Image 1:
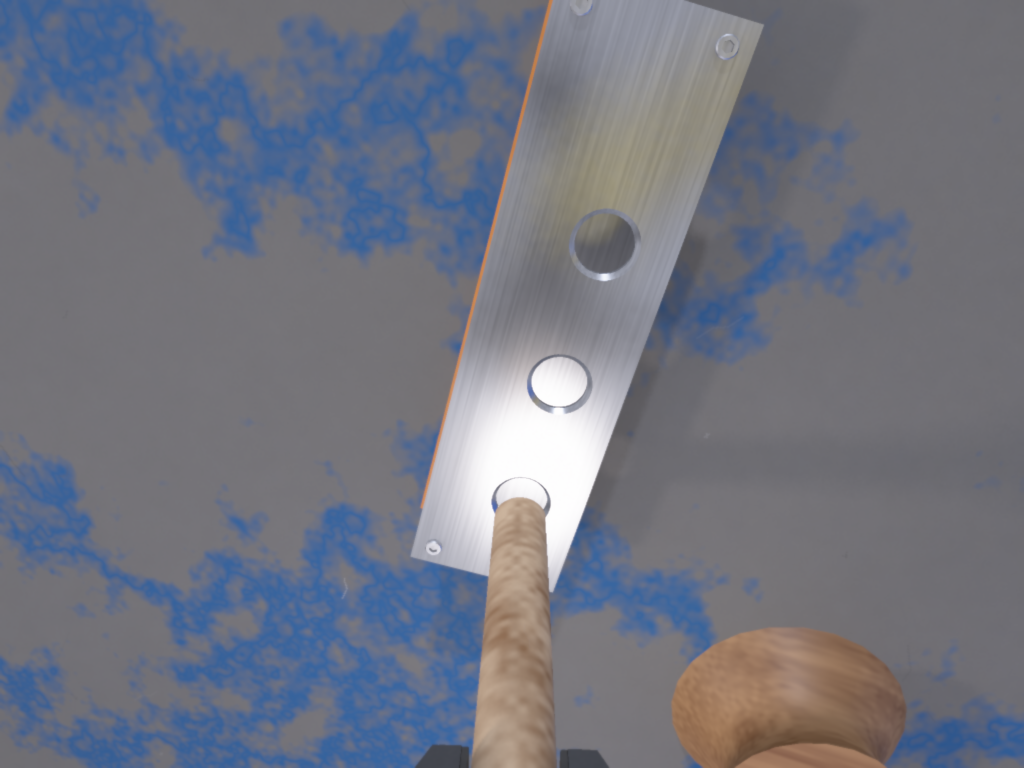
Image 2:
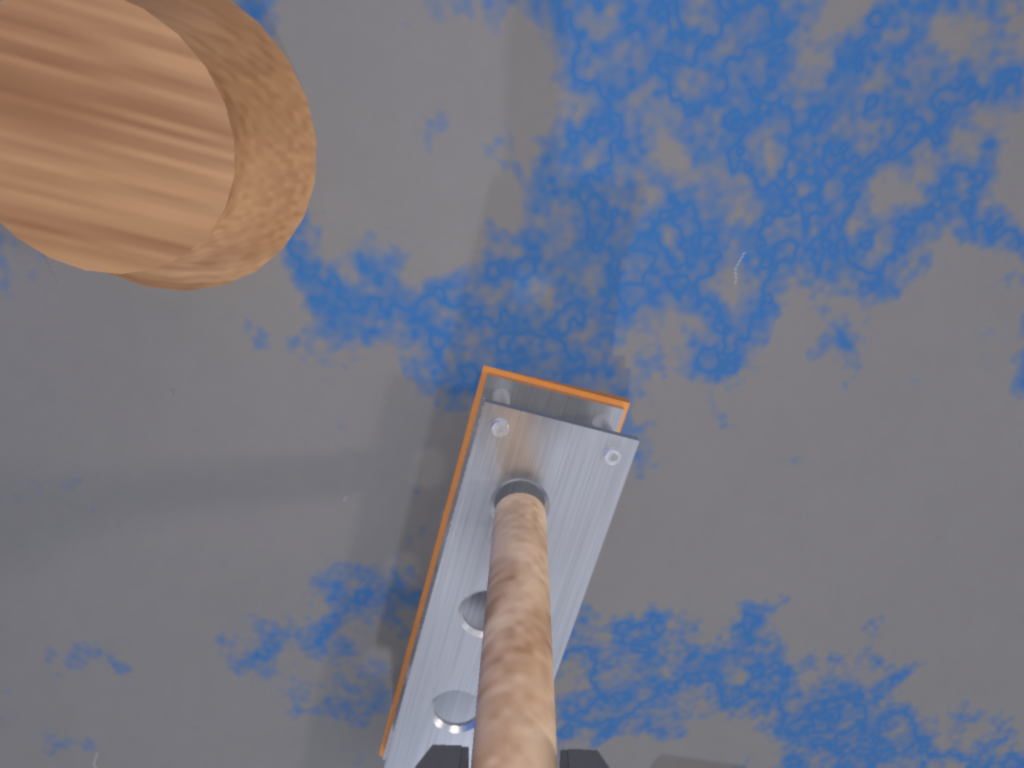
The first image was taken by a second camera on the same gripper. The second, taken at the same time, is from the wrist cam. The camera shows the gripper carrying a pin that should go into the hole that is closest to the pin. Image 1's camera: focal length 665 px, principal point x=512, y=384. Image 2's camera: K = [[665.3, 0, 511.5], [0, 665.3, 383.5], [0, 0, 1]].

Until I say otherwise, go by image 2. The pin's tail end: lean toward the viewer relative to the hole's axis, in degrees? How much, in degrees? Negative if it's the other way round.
-2
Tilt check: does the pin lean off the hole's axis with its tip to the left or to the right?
right
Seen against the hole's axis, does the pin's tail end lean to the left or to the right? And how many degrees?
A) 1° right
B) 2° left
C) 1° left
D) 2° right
B
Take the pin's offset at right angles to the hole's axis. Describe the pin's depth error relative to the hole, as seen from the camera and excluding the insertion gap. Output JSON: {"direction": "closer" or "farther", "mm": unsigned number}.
{"direction": "closer", "mm": 1}
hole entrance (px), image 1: x=521, y=502
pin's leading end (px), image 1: x=520, y=519
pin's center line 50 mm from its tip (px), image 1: x=516, y=666
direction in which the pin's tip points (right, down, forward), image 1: [0.02, -0.35, 0.94]
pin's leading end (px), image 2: x=520, y=515
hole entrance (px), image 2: x=519, y=505
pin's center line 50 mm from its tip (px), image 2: x=516, y=661
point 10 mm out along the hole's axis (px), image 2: x=520, y=525
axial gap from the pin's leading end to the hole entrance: 7 mm
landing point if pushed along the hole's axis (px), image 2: x=519, y=503
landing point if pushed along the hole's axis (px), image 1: x=521, y=505
